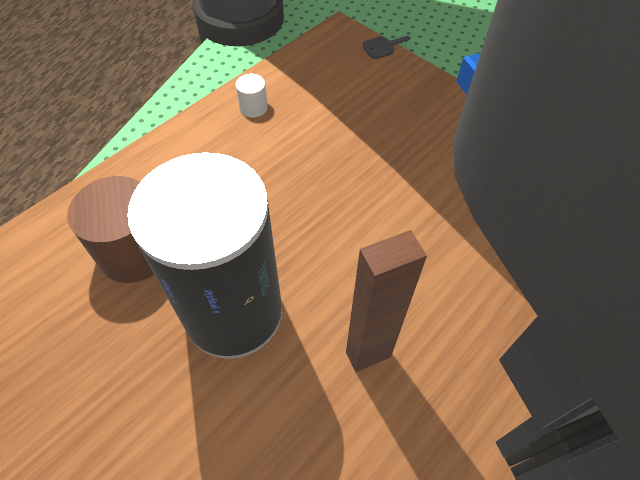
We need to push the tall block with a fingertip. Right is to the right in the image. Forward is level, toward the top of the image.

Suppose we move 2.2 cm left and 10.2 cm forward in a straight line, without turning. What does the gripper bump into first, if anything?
Nothing
